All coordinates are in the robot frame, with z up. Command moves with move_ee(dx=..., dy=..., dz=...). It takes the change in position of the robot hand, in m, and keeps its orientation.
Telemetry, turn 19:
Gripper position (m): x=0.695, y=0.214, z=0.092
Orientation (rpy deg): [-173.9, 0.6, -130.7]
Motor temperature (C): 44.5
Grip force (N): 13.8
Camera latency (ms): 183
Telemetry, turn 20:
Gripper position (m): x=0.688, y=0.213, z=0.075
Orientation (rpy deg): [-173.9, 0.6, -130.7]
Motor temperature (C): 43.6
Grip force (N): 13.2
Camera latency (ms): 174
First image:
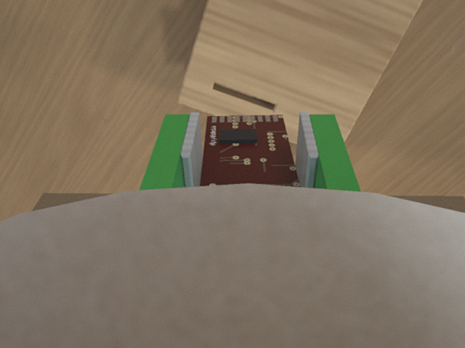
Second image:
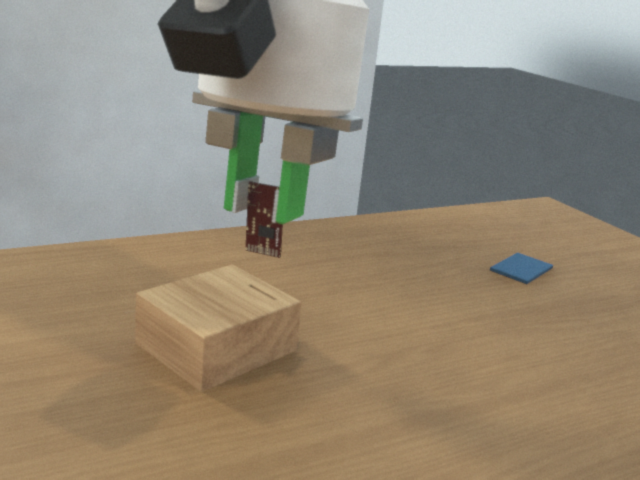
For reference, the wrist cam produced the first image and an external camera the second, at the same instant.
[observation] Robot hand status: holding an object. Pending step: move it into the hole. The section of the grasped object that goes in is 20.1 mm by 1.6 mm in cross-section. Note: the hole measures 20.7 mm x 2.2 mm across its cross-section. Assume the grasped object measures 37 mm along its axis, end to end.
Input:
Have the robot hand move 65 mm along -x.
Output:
move_ee(dx=-0.065, dy=0.000, dz=0.000)
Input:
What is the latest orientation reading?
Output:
[-173.9, 0.6, -130.7]
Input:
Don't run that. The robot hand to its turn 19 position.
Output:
move_ee(dx=0.007, dy=0.001, dz=0.017)
